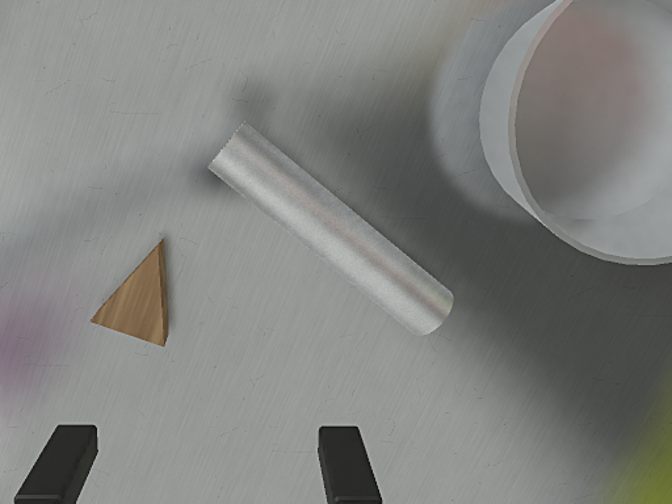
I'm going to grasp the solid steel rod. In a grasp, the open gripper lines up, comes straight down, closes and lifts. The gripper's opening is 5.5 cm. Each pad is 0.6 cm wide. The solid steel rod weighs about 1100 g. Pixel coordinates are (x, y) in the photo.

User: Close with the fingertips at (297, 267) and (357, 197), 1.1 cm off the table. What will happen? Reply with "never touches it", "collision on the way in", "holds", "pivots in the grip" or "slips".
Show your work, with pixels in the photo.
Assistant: Way in: clear.
The fingers overlap it by 2.3 cm from their tips.
Width at the pads: 3.3 cm
Once gripped, the pads press on it head-on.
Weight: about 1100 g
Center of mass: (332, 231), 0.1 cm horizontally from the middle of where it's gripped
The pads can hold that.
Answer: holds
